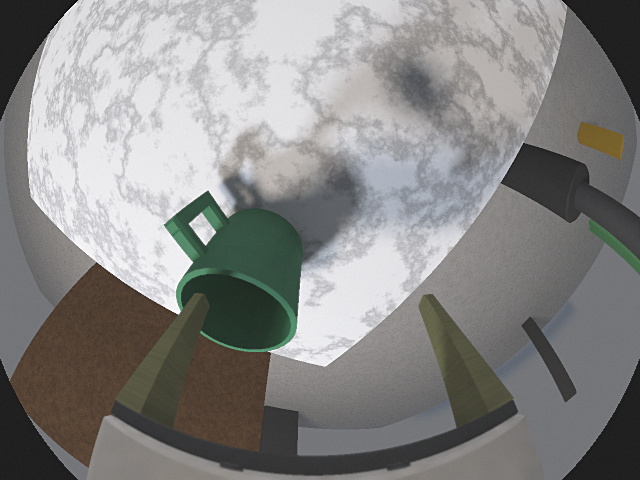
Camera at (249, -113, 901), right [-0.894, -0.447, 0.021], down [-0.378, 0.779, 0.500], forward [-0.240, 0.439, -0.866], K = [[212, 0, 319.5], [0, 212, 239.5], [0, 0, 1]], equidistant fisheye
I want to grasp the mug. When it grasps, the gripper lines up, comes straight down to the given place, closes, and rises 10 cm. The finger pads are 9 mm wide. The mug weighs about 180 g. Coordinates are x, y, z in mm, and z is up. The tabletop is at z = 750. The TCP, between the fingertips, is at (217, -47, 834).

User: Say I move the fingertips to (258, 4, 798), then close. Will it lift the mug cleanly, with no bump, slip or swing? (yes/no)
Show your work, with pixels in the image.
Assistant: Open fingertips: (172, 284) and (306, 293)
Their height above the table: 48 mm
Way in: clear.
The fingers overlap it by 28 mm from their tips.
Width at the pads: 75 mm
Once gripped, the pads press on it head-on.
Weight: about 180 g
Center of mass: (244, 267), 9 mm horizontally from the middle of where it's gripped
The pads can hold that.
Answer: yes

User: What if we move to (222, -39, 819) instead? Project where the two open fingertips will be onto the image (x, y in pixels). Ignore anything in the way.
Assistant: (207, 286) and (396, 289)

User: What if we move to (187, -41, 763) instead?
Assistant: (277, 252) and (408, 252)

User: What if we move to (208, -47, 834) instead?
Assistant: (222, 305) and (431, 303)

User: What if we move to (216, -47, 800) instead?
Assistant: (228, 261) and (401, 261)

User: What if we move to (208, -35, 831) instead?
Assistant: (221, 314) and (415, 313)

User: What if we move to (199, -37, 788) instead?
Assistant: (254, 270) and (404, 269)

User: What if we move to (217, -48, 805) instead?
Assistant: (225, 263) and (404, 264)

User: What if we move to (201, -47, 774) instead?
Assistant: (259, 247) and (404, 248)
